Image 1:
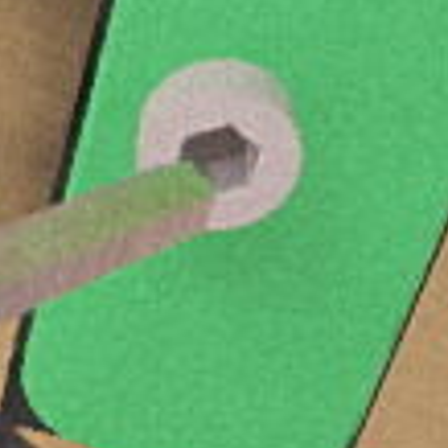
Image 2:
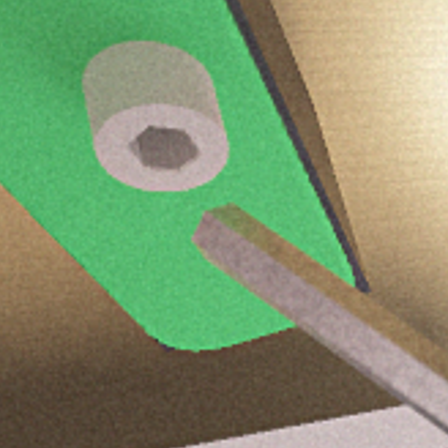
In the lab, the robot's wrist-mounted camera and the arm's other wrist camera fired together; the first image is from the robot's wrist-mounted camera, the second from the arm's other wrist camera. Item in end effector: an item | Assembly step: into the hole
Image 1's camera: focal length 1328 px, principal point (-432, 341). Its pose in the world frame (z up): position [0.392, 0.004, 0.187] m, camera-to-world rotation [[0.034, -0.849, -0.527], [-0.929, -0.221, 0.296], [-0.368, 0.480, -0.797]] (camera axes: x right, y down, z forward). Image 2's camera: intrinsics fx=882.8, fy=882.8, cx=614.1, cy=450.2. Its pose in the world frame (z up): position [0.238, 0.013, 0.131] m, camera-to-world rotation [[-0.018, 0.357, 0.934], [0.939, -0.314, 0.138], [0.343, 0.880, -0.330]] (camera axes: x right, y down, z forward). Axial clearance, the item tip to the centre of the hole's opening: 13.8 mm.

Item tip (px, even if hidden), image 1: (182, 196)
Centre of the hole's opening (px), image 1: (217, 162)
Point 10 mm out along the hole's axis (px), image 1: (219, 198)
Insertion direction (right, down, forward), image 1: [0.37, -0.48, 0.80]
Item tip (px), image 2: (216, 228)
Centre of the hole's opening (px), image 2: (164, 150)
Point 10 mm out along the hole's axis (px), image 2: (177, 209)
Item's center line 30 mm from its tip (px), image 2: (386, 350)
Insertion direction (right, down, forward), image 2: [-0.34, -0.88, 0.33]
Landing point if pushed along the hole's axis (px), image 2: (196, 148)
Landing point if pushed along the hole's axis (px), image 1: (182, 147)

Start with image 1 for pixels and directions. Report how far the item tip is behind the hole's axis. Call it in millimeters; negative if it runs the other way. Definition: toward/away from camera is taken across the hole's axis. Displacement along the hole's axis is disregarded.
-2.1

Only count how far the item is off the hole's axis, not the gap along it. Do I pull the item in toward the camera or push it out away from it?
Push it out away from the camera, 2.1 mm.

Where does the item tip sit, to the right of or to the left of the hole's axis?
Left

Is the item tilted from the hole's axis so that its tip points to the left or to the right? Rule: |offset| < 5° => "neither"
Right

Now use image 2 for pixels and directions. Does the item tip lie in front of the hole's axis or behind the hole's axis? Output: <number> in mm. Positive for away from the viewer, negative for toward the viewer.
0.0
